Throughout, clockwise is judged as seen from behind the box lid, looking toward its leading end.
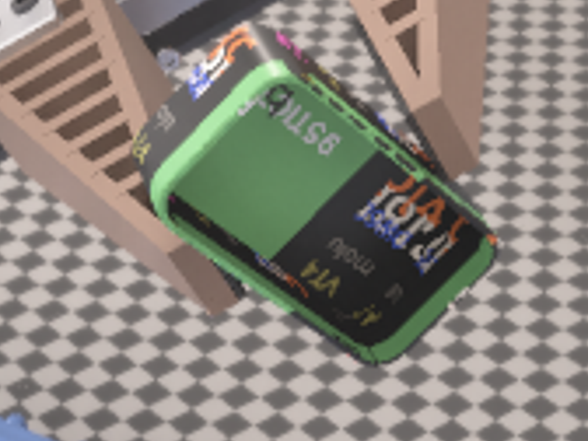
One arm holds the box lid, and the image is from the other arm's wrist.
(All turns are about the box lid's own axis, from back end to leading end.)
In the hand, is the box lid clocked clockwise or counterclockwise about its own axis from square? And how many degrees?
Clockwise, 16.4°
